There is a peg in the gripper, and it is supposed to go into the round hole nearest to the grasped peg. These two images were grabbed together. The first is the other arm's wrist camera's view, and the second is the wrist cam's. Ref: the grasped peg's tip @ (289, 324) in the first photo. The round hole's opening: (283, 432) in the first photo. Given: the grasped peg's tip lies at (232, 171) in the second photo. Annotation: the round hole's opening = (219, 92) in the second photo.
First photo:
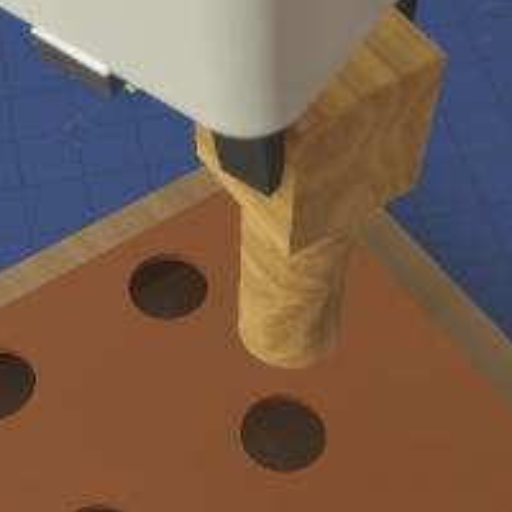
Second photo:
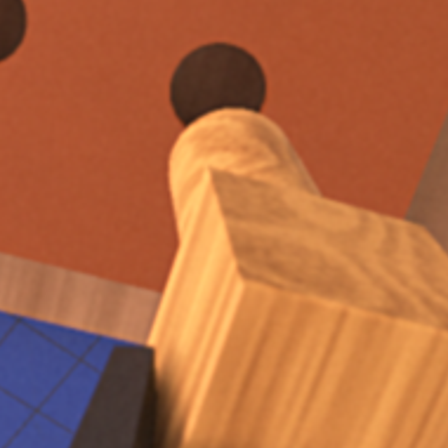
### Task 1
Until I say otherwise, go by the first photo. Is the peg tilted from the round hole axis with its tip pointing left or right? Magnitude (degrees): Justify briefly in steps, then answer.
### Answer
Tip at (289, 324)
50 mm back along its center line: (302, 197)
If it were straight, that would be at (298, 199)
The difference has a component of 3.9 px right
At about 4.73 px/mm, that's 3.9 / 4.73 = 0.8 mm
Its back end leans asin(0.8 / 50) = 1° that way, so its tip points left
=> 1° left

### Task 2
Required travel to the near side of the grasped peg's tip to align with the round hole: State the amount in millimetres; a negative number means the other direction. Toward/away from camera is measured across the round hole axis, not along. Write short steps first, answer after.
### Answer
The first photo: tip at (289, 324), round hole at (283, 432)
The second photo: tip at (232, 171), round hole at (219, 92)
Let g be the gap along the axis, d the offset away from the first photo's camera, and s the offset to the right in the first photo
s ≈ -0.6 mm
In the first photo it looks 26.7 mm out along the axis: 0.45 g + 0.89 d = 26.7
In the second photo it looks -2.9 mm across the axis (right is positive): 0.98 d + 0.22 s = -2.9
Solving: g = 64.9 mm, d = -2.8 mm
=> -2.8
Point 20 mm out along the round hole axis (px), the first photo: (286, 400)
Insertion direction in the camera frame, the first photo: [0.02, 0.54, 0.84]
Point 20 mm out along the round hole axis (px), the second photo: (225, 111)
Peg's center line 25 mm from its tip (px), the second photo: (249, 215)
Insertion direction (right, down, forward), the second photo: [-0.12, -0.37, 0.92]
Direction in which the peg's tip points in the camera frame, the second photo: [-0.14, -0.38, 0.92]
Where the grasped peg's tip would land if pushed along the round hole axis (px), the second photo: (208, 96)
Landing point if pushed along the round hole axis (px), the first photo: (281, 440)

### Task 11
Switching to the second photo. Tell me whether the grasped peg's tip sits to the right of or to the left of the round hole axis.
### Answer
Left

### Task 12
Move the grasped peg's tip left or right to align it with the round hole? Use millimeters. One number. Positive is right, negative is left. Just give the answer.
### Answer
2.7
